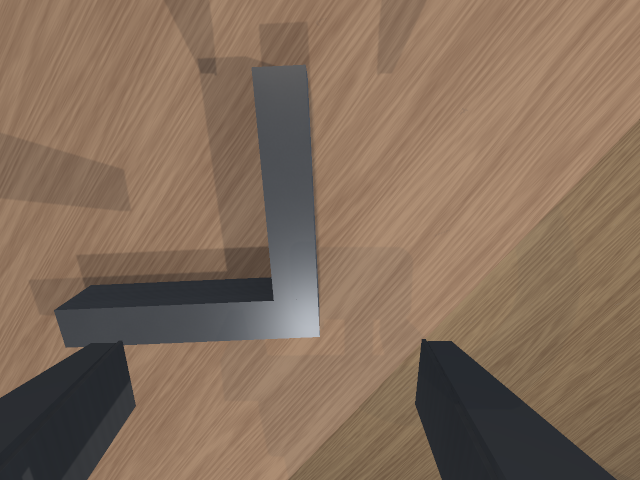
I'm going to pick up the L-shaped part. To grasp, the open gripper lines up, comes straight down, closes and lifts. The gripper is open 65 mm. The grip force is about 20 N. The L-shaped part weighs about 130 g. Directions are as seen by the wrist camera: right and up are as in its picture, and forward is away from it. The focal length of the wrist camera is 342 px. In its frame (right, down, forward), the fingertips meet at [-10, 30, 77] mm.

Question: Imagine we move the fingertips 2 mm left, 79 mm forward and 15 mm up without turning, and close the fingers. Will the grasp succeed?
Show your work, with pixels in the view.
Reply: Open fingertips: [222, 273] and [364, 272]
Their height above the table: 34 mm
Way in: clear.
Between the pads: nothing. They close 5 mm short of it.
Answer: No
